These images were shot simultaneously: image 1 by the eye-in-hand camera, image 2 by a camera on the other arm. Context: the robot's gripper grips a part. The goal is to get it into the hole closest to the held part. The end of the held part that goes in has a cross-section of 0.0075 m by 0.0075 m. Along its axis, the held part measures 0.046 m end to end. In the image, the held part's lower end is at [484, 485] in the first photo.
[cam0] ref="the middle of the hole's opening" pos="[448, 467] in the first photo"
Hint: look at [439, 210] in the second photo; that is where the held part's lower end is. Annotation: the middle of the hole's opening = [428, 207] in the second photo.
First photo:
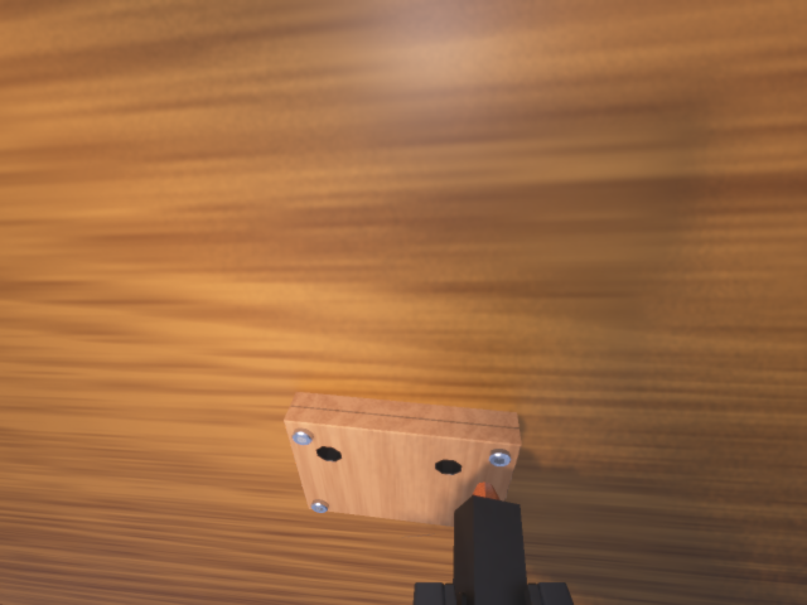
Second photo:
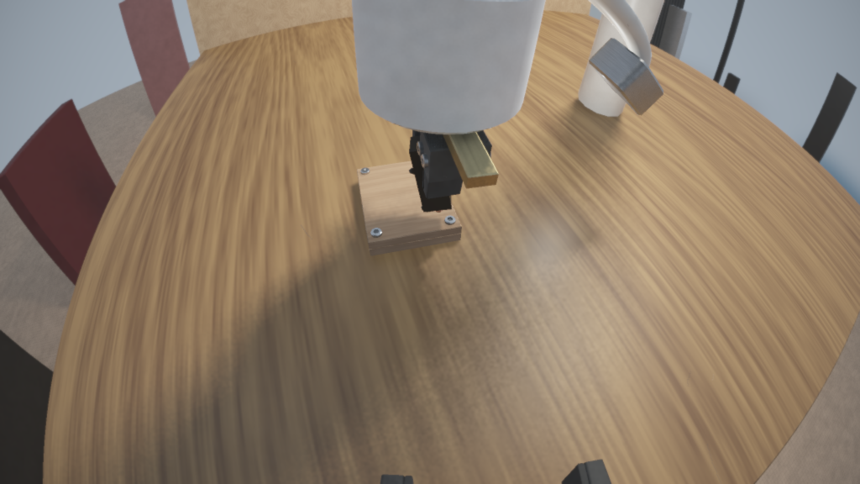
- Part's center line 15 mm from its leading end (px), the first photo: [486, 545]
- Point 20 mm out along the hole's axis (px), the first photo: [446, 537]
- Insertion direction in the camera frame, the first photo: [0.12, -0.57, 0.82]
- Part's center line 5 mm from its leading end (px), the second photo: [437, 203]
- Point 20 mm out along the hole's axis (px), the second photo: [428, 180]
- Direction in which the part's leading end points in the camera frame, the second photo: [0.16, 0.64, 0.76]
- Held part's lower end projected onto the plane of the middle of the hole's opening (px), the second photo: [438, 218]
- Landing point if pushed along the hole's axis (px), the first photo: [483, 464]
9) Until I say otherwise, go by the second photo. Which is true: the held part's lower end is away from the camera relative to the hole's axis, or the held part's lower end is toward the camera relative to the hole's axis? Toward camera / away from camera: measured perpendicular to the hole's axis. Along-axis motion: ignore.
Toward
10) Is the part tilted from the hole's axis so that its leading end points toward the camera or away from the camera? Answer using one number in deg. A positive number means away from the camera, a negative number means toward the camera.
3
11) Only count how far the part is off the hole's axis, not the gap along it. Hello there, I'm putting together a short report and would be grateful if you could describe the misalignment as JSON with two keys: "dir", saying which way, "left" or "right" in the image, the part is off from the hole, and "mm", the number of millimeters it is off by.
{"dir": "right", "mm": 6.3}
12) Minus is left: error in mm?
6.3 mm
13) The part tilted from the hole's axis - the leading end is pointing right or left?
Right
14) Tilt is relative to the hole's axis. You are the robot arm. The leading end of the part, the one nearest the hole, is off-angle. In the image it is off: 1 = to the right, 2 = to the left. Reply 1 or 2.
1
